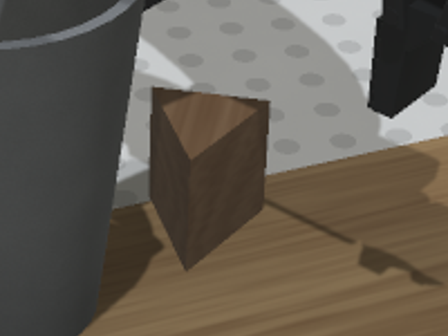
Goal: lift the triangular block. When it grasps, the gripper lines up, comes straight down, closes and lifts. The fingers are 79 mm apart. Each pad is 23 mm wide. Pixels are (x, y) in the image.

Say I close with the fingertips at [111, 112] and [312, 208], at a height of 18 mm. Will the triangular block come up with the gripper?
Yes
